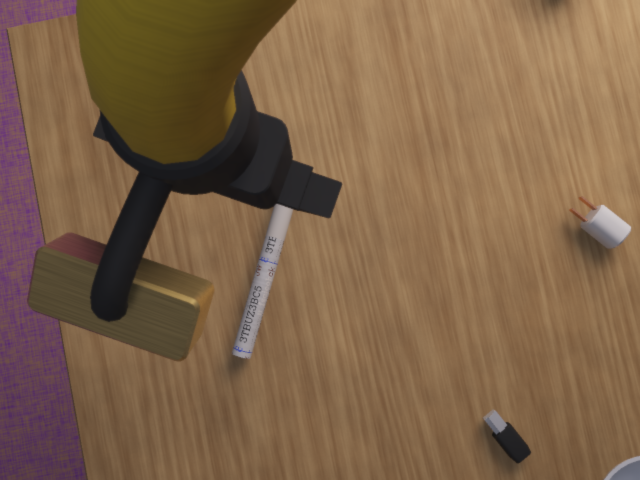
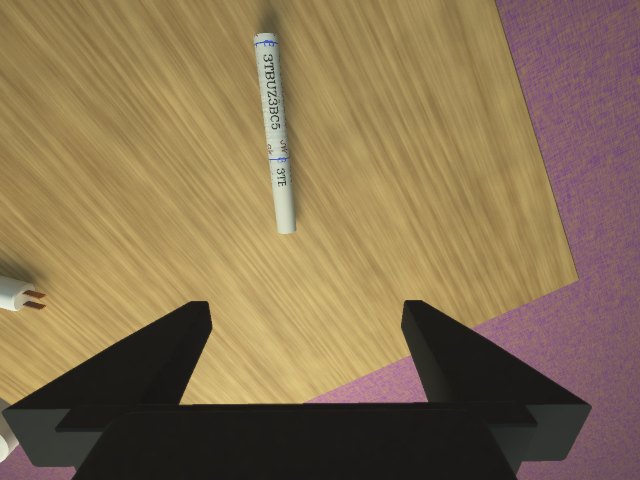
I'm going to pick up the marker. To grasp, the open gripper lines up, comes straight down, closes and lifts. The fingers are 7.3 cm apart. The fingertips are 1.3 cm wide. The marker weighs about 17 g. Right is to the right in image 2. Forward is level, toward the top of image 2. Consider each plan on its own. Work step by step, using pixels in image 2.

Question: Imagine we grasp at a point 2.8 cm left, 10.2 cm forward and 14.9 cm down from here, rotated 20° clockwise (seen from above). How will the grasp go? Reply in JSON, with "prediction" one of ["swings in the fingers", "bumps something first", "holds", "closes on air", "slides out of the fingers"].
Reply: Open fingertips: [219, 43] and [318, 84]
Their height above the table: 0.3 cm
Way in: clear.
The fingers overlap it by 1.3 cm from their tips.
Width at the pads: 2.2 cm
Once gripped, the pads press on it head-on.
Weight: about 17 g
Center of mass: [277, 145], 5.4 cm horizontally from the middle of where it's gripped
The pads can hold that.
Answer: {"prediction": "holds"}

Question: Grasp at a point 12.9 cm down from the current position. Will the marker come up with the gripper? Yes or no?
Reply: Open fingertips: [264, 211] and [358, 211]
Their height above the table: 2.4 cm
Way in: clear.
Between the pads: nothing. They close 0.7 cm short of it.
Answer: No
